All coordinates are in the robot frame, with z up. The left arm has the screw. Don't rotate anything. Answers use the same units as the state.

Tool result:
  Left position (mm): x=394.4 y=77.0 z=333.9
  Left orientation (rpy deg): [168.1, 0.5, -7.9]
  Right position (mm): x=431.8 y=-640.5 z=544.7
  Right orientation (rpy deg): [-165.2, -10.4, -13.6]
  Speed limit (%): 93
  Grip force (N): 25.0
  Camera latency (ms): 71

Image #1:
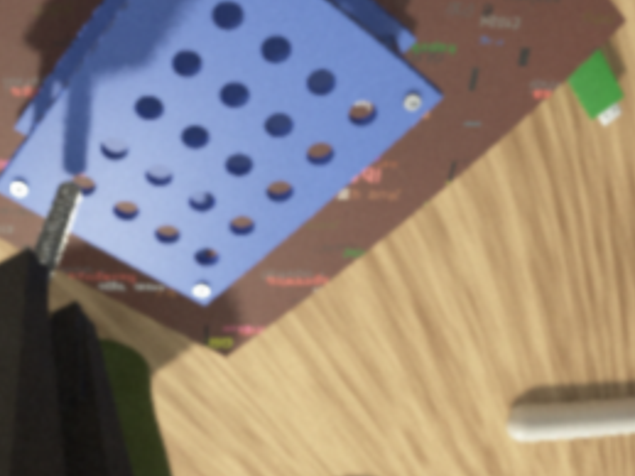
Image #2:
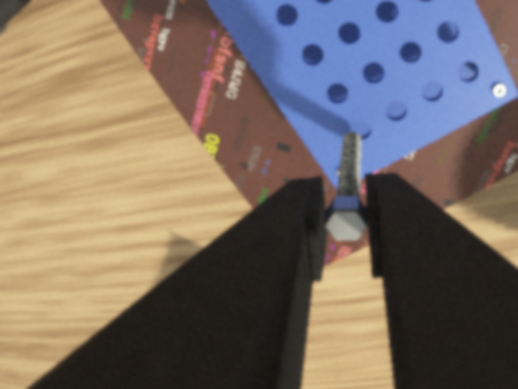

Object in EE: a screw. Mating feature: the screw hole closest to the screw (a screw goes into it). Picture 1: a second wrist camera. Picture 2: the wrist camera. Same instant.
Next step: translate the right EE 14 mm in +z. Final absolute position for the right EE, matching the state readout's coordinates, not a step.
x=431.8 y=-640.5 z=558.7
